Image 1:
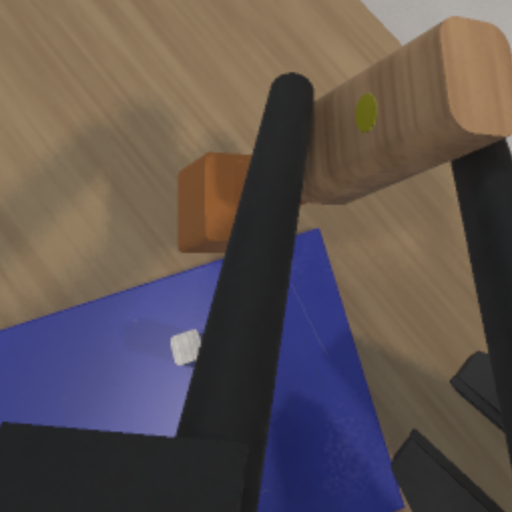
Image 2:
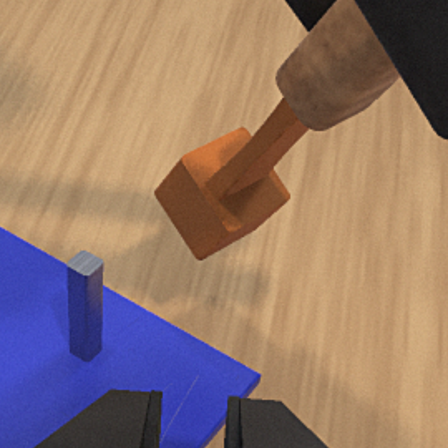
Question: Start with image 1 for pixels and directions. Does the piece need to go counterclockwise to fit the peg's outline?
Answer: Yes

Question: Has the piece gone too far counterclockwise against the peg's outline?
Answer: No

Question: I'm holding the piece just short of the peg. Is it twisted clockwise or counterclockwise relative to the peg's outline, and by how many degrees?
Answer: Clockwise, 14 degrees.

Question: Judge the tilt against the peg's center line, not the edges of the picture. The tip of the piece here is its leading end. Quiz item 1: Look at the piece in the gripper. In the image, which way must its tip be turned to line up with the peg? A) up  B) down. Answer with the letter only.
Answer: A

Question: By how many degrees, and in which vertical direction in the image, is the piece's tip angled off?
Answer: 3° down

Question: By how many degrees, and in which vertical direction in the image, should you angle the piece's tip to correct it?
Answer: 3° up

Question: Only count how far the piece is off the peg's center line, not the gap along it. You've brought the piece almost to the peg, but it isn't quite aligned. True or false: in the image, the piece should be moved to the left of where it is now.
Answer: True

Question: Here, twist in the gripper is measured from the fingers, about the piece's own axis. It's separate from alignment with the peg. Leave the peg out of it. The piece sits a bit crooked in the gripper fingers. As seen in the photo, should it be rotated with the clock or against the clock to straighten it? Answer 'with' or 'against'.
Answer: with

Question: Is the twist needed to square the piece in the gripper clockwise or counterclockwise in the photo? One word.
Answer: clockwise

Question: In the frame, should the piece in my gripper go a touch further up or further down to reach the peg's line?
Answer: down

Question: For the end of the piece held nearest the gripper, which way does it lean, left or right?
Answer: right

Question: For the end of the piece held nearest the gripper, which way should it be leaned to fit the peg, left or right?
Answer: left
